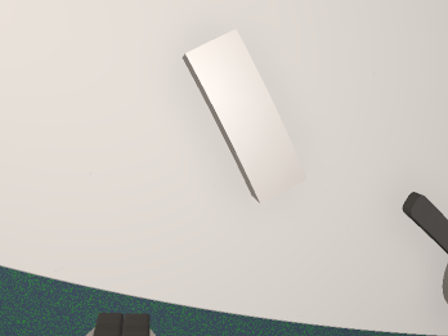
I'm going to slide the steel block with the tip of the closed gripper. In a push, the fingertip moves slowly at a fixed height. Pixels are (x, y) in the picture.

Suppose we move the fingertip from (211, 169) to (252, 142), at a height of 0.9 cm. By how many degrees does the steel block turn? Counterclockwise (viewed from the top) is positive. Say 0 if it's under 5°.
24

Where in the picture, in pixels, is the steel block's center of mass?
(245, 116)

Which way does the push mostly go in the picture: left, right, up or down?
right
